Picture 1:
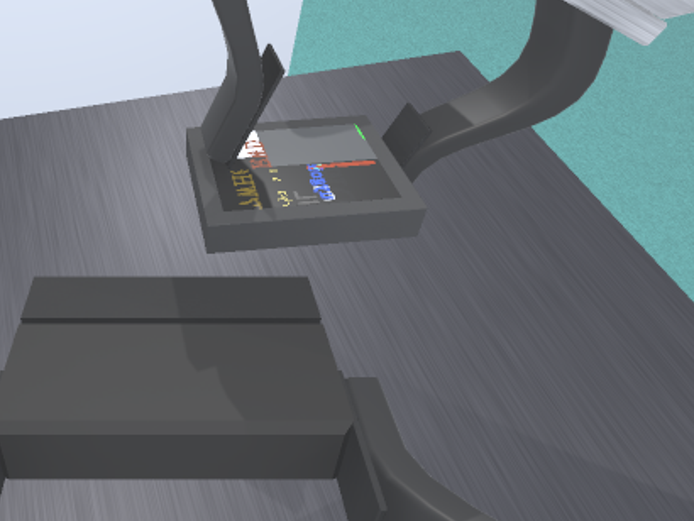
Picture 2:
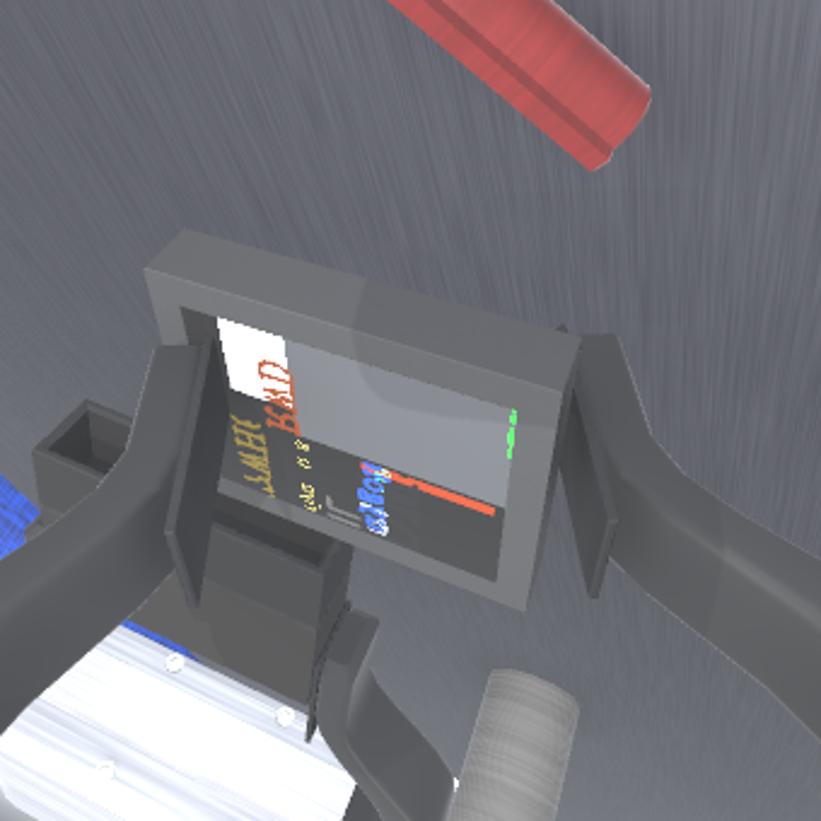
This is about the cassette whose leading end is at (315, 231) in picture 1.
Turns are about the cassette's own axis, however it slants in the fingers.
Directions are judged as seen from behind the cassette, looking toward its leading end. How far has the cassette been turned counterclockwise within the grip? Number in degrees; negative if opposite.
-25

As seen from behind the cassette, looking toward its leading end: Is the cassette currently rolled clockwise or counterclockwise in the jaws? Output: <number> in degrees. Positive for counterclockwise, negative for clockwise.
-25

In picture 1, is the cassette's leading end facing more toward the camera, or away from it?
toward
